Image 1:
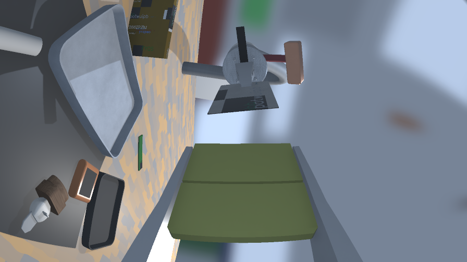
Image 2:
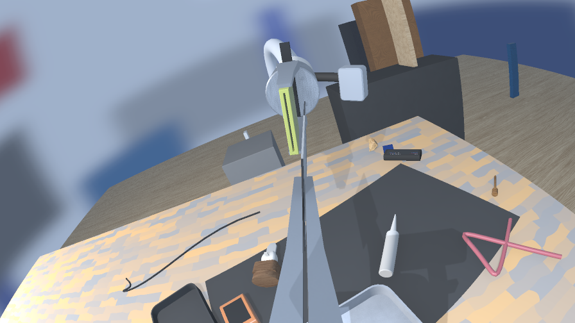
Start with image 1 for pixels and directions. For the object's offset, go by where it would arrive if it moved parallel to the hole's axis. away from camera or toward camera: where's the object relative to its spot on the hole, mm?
toward camera, 13.3 mm
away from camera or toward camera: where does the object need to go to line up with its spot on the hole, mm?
away from camera, 13.3 mm
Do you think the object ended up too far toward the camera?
Yes
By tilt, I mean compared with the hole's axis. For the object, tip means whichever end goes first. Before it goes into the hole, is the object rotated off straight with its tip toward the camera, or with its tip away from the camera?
It's rotated with its tip toward the camera.
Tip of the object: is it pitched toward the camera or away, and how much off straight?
Toward, 2°
